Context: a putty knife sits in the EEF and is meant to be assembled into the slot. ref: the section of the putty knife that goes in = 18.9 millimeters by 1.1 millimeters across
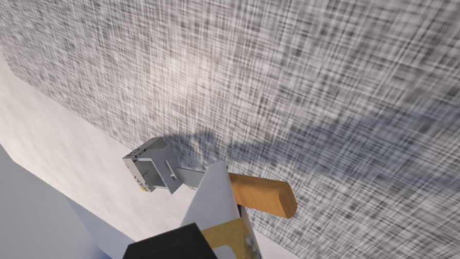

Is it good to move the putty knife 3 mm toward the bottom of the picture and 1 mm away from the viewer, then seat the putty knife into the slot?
No. That move goes the wrong way. Swing the putty knife's tail end 5 degrees toward the top of the picture and 5 degrees away from the viewer, pivoting on its tip. Twist it 3 degrees clockwise, as seen from its tail end. Shift the putty knife 3 mm toward the top of the picture and 1 mm away from the viewer. Then push it straight in.
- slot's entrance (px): (170, 170)
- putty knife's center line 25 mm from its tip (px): (193, 178)
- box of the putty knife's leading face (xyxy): [172, 168, 180, 181]
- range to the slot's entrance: 21.9 cm
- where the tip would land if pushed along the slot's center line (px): (169, 174)
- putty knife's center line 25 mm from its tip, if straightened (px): (196, 176)
